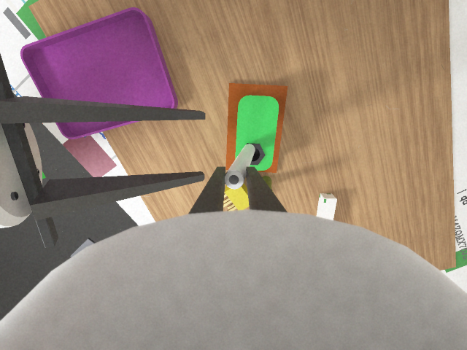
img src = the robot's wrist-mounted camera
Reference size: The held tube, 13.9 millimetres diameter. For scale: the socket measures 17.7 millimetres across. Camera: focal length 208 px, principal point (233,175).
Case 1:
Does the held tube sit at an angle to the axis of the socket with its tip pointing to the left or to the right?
right
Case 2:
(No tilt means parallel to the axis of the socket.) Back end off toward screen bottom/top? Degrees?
Toward screen top, 3°
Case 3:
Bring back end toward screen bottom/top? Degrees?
Toward screen bottom, 3°
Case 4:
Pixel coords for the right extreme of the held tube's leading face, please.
(255,149)
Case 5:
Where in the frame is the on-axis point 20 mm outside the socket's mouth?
(253,159)
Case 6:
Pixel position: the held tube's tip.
(249,149)
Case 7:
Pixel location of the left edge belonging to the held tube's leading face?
(243,149)
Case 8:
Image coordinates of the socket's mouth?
(252,154)
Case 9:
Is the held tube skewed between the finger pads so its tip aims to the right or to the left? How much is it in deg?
right, 10°
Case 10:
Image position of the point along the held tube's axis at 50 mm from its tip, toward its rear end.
(244,159)
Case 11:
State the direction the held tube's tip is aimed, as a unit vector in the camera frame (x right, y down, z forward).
[0.17, -0.30, 0.94]
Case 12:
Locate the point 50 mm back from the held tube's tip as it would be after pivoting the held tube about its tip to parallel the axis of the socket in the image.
(250,162)
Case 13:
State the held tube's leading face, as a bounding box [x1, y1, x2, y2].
[243, 143, 255, 155]
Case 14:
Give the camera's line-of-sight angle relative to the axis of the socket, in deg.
15°
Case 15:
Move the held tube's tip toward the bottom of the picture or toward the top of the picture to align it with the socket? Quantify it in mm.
down, 6.9 mm
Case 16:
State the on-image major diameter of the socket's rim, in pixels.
15 px
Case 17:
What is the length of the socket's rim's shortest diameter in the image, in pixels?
14 px
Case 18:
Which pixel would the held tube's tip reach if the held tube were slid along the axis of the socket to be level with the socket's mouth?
(249,148)
